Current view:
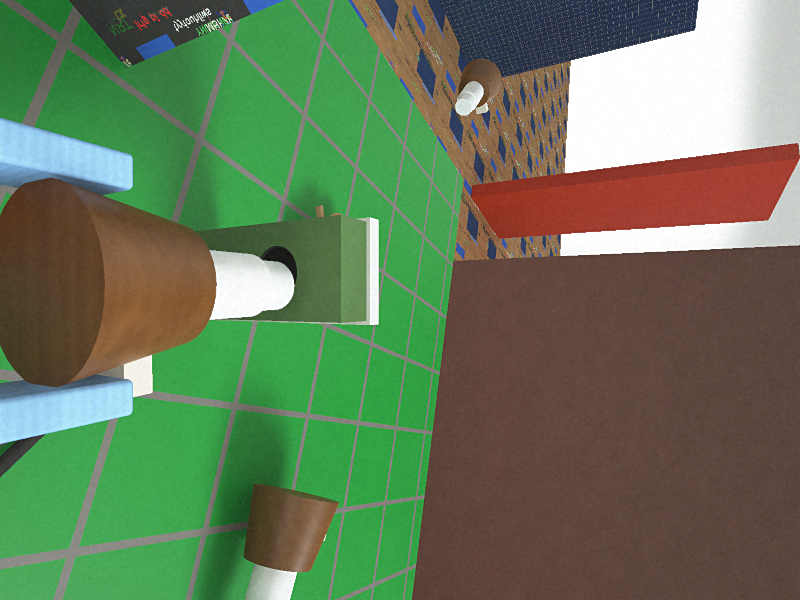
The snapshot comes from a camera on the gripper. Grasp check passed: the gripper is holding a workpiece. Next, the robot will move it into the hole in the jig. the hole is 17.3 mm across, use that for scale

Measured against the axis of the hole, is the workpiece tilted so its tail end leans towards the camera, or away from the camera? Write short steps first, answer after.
Tip at [276, 285]
50 mm back along its center line: [124, 284]
If it were straight, that would be at [117, 279]
The difference has a component of 6.7 px towards the camera
At about 2.53 px/mm, that's 6.7 / 2.53 = 2.6 mm
Its tail end leans asin(2.6 / 50) = 3° that way, so its tip points away from the camera
Answer: towards
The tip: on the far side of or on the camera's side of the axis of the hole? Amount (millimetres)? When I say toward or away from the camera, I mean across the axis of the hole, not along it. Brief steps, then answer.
Tip at [276, 285], hole at [276, 273]
Gap along the axis ≈ 5.1 mm
Pushed straight in, it lands at [287, 286]
Its miss has a component of 11.6 px towards the camera
Scale that way ≈ 2.2 px/mm
Offset = 11.6 / 2.2 = 5.3 mm
Answer: camera's side, 5.3 mm
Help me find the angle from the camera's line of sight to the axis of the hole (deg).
44°
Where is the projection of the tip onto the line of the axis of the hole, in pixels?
[265, 272]
